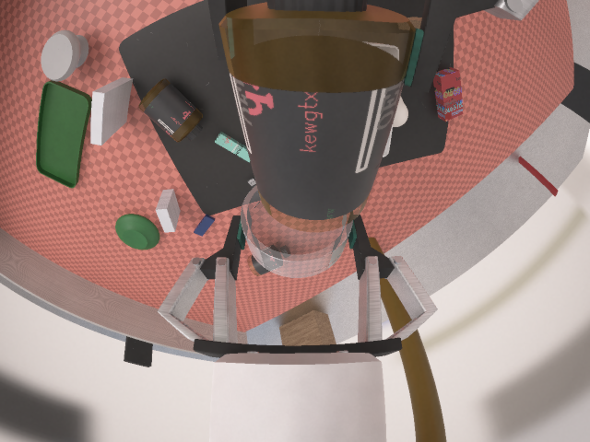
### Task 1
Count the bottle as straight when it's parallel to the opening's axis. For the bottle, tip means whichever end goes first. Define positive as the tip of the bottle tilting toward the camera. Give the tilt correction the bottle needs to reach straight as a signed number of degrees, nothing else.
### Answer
4

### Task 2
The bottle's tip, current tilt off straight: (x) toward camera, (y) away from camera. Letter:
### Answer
y

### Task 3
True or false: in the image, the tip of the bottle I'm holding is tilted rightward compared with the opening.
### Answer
True

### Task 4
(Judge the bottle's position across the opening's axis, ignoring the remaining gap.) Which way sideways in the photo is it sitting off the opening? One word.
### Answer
right

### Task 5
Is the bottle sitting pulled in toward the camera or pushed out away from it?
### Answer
Pulled in toward the camera, 2.6 mm.

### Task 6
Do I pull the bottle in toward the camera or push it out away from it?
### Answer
Push it out away from the camera, 2.6 mm.

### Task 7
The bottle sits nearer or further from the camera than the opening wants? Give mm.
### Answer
Nearer, 2.6 mm.
